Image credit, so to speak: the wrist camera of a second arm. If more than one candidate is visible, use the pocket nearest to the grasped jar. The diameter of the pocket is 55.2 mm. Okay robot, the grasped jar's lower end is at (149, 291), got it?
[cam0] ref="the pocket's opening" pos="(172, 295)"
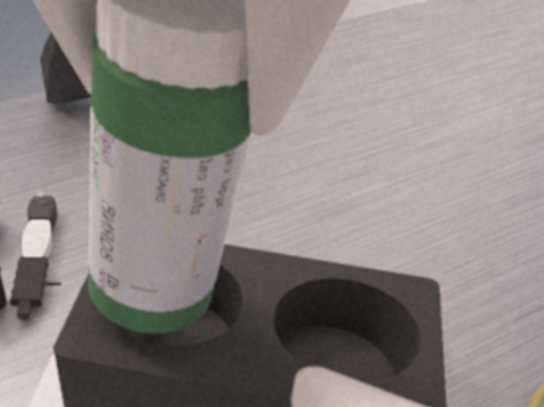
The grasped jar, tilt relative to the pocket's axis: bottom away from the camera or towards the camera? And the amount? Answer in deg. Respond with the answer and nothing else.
away, 3 degrees
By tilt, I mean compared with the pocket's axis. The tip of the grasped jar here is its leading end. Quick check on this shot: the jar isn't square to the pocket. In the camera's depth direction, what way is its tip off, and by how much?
Away from the camera, 3°
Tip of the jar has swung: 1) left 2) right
1
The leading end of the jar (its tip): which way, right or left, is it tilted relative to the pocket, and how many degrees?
Left, 5°
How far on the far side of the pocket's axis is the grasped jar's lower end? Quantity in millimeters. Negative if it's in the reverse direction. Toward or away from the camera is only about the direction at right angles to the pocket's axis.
-8
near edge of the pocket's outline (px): (172, 346)
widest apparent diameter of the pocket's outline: 139 px
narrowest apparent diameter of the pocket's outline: 95 px
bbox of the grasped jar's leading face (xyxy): [94, 253, 204, 332]
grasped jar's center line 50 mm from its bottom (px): (165, 171)
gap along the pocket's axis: 9 mm
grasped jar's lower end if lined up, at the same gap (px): (173, 277)
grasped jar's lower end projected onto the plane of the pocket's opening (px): (149, 308)
